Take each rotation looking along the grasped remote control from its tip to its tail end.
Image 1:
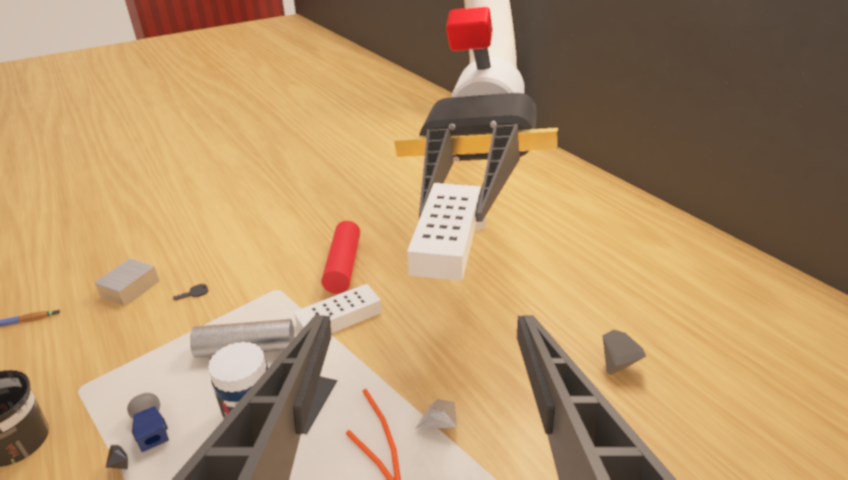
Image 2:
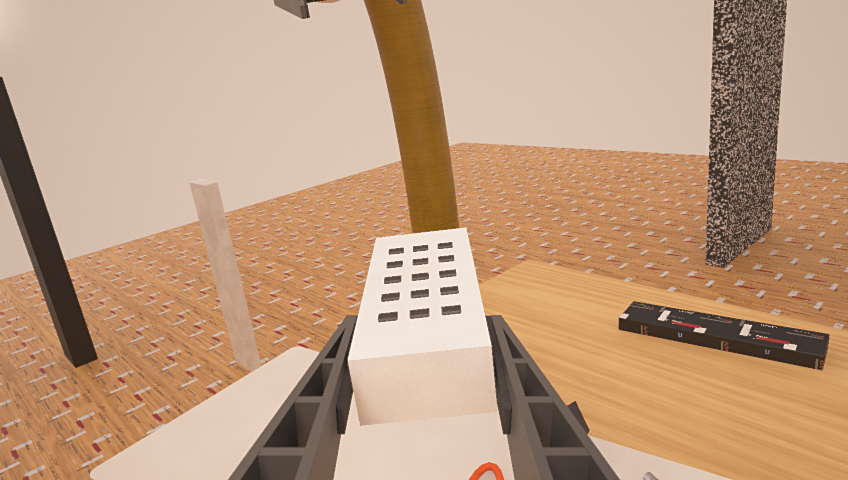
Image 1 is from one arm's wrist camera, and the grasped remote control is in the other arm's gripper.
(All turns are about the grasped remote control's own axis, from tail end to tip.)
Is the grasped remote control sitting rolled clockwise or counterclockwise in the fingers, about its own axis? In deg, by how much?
Clockwise, 6.9 degrees

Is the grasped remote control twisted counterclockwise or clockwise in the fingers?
Clockwise
